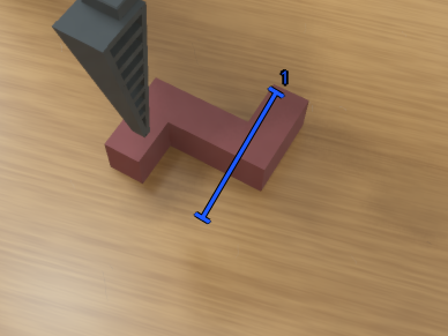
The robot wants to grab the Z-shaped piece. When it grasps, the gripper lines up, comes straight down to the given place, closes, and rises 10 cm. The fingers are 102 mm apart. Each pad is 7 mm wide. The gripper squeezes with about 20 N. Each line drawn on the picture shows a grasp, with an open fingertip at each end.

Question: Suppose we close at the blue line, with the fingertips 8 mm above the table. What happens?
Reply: It's held firmly, and lifts cleanly.
